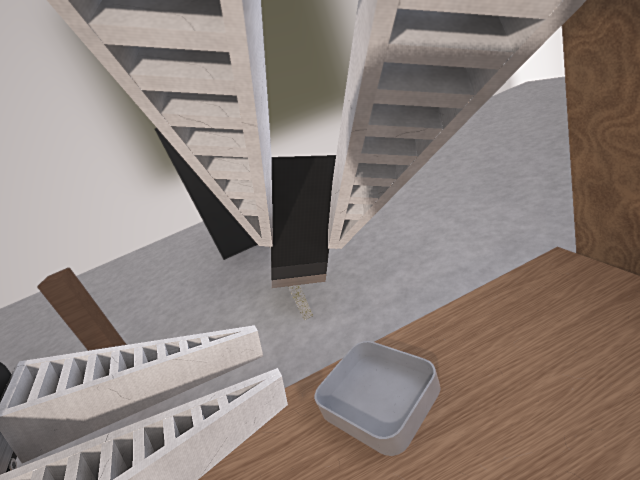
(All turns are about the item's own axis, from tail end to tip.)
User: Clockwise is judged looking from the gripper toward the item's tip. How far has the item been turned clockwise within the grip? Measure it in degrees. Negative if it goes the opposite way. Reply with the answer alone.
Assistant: -13
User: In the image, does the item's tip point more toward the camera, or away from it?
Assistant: away
